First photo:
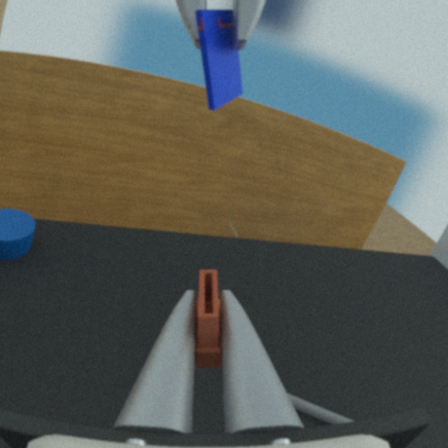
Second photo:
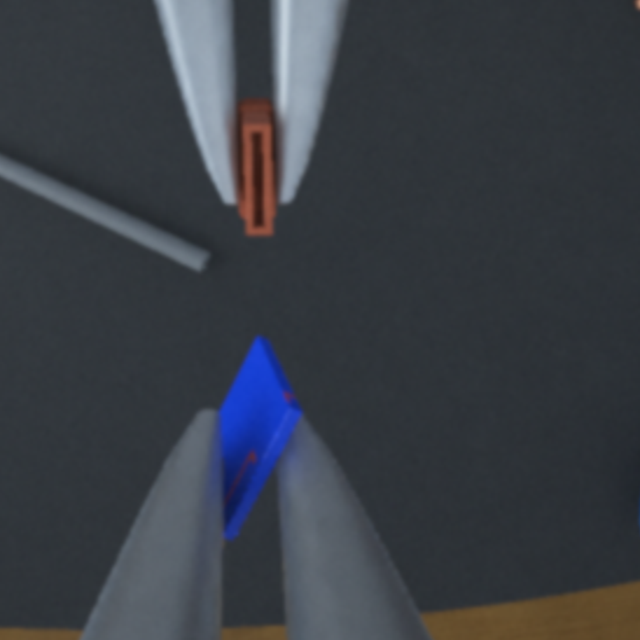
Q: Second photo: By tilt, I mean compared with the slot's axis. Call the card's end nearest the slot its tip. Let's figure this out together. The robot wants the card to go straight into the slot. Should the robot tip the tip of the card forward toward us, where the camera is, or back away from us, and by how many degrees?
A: Forward toward us, 9 degrees.
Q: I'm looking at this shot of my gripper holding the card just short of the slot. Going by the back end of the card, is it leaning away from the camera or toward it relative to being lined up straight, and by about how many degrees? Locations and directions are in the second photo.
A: Toward the camera, 9°
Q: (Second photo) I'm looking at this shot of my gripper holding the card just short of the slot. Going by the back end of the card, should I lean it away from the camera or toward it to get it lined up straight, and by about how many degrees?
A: Away from the camera, 9°
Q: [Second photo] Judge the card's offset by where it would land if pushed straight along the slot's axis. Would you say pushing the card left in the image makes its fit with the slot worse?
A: Yes
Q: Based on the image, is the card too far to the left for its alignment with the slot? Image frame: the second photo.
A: Yes
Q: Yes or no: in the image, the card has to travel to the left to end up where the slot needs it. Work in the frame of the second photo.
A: No
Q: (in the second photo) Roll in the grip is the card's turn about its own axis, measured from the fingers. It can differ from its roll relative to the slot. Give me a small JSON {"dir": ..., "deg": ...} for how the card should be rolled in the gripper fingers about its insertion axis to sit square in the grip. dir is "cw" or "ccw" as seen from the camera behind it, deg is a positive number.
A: {"dir": "ccw", "deg": 27}
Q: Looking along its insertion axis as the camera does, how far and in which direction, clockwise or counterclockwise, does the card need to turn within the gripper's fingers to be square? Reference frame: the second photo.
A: It needs to turn 27° counterclockwise in the fingers.
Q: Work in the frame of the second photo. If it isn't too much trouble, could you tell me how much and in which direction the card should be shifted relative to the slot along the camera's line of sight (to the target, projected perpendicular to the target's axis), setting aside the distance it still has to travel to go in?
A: 20.4 mm toward the camera
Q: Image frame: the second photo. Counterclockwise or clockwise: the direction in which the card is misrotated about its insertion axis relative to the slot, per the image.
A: clockwise
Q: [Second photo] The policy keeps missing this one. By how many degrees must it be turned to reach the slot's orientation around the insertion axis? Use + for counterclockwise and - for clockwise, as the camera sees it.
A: 28°
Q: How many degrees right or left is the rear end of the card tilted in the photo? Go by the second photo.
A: 7° right.
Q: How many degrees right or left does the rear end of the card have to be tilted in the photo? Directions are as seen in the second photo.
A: 7° left.
